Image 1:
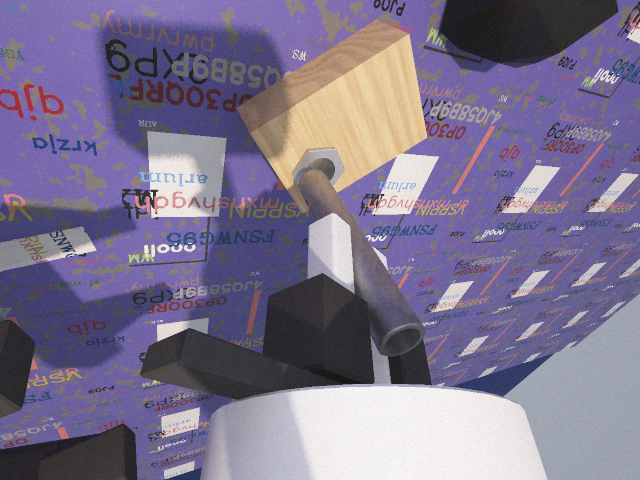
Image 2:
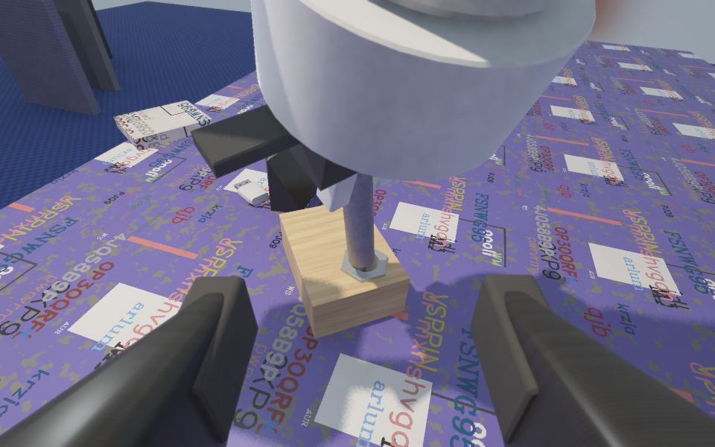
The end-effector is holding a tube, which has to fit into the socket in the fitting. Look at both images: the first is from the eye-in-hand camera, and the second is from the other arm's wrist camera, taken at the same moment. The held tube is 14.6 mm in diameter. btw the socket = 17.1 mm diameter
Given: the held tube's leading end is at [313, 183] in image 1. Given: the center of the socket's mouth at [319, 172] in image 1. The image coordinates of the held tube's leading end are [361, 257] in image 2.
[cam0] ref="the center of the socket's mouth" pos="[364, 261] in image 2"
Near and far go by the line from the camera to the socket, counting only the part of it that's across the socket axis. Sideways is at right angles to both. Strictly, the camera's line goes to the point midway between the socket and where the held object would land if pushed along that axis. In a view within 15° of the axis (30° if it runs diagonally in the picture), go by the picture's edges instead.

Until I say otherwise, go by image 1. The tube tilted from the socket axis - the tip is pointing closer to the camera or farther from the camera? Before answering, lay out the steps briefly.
Tip at [313, 183]
50 mm back along its center line: [348, 246]
If it were straight, that would be at [358, 252]
The difference has a component of 9.1 px closer to the camera
At about 1.62 px/mm, that's 9.1 / 1.62 = 5.6 mm
Its back end leans asin(5.6 / 50) = 6° that way, so its tip points farther from the camera
=> farther
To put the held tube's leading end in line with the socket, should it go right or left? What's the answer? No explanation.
right
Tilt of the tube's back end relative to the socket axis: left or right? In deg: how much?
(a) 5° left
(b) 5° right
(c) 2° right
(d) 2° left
d
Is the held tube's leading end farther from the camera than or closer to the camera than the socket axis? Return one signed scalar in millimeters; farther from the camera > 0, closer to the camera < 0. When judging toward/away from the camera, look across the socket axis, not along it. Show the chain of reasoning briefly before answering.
Image 1: tip at [313, 183], socket at [319, 172]
Image 2: tip at [361, 257], socket at [364, 261]
Let g be the gap along the axis, d the offset away from image 1's camera, and s the offset to the right in image 1
s ≈ -5.8 mm
In image 1 it looks 2.1 mm out along the axis: 0.62 g + 0.78 d + 0.02 s = 2.1
In image 2 it looks -2.0 mm across the axis (right is positive): 0.86 d - 0.5 s = -2.0
Solving: g = 10.7 mm, d = -5.7 mm
=> -5.7
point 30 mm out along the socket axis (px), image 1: [343, 206]
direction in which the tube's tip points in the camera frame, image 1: [-0.28, -0.60, 0.75]
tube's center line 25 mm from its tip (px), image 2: [359, 224]
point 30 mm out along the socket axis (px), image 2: [367, 221]
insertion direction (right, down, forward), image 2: [-0.04, 0.77, 0.64]
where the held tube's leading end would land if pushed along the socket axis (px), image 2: [360, 270]
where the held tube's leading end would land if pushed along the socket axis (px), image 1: [305, 172]
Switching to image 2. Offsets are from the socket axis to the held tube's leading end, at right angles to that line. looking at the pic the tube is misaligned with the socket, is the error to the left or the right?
to the left
